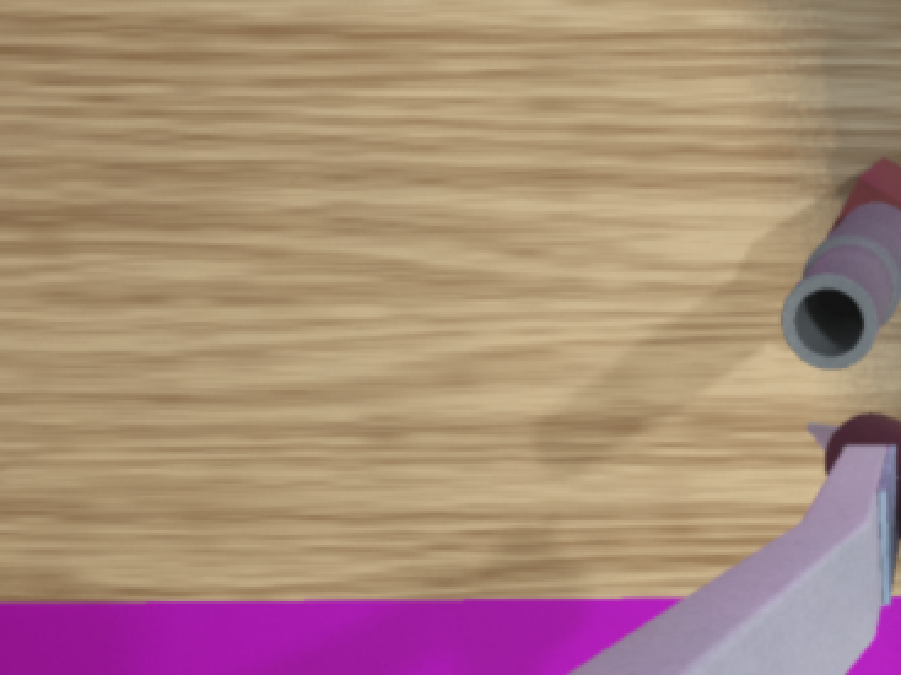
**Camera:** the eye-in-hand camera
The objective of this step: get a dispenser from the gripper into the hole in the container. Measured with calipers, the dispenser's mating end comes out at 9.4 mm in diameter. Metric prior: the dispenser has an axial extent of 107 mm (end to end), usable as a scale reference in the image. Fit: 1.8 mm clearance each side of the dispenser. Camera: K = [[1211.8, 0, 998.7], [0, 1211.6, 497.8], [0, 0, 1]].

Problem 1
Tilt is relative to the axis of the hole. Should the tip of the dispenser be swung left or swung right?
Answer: It should be swung right.

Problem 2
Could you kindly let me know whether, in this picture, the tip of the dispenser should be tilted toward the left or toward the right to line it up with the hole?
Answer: The tip should be tilted toward the right.

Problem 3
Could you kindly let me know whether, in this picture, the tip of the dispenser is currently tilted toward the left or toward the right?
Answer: The tip is tilted toward the left.

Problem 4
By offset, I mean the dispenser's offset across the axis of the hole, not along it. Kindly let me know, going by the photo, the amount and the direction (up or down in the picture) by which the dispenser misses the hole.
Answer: Down, 19.8 mm

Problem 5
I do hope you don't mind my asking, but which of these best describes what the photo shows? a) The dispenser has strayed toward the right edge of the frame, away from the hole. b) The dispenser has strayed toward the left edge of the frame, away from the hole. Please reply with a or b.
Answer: b

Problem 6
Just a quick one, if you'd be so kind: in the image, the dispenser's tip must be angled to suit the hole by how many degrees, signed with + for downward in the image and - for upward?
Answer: -7°

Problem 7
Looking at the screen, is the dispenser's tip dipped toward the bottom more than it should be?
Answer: Yes
